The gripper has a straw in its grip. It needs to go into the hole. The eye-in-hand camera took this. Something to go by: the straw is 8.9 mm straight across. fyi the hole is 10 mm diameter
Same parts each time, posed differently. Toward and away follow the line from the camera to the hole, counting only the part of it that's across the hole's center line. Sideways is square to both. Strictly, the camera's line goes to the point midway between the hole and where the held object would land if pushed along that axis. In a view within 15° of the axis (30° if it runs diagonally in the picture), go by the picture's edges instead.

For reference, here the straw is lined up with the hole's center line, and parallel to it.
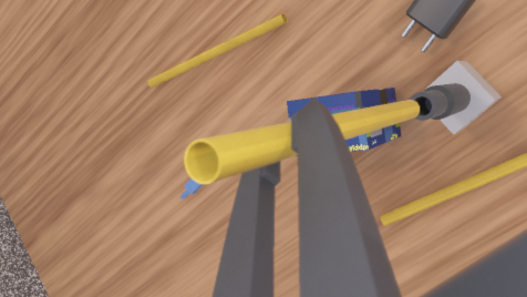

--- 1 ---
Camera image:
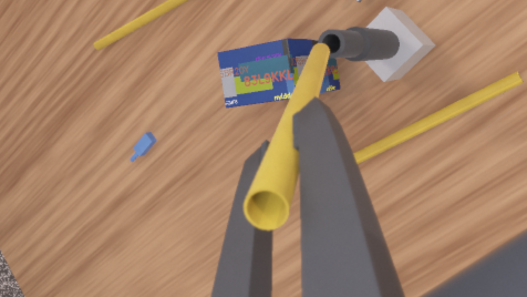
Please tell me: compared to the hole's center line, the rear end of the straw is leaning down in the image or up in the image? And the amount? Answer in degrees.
10 degrees down
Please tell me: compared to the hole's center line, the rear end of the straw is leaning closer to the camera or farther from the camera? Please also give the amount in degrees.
19 degrees closer
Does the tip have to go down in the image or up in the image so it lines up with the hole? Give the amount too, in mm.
4.1 mm up
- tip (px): (320, 52)

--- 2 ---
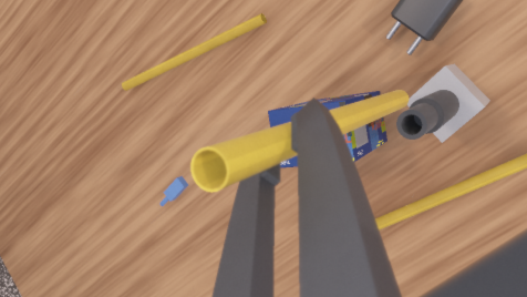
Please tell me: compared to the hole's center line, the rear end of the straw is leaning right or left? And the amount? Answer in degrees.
0 degrees
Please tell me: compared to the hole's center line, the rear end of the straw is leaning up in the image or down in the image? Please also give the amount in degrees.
0 degrees
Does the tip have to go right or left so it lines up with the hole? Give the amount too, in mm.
5.0 mm right
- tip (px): (399, 99)

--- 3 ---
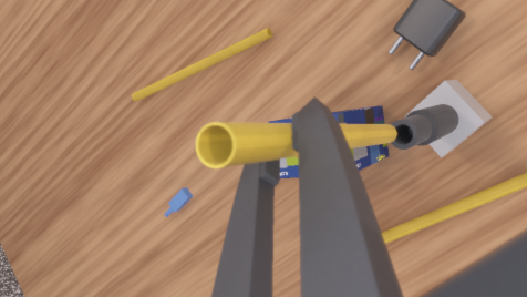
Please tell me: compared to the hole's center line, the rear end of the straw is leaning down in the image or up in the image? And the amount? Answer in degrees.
3 degrees up
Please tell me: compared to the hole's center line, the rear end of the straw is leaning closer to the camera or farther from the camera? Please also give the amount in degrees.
7 degrees closer
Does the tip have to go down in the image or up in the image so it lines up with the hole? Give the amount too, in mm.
2.8 mm down
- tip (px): (387, 133)
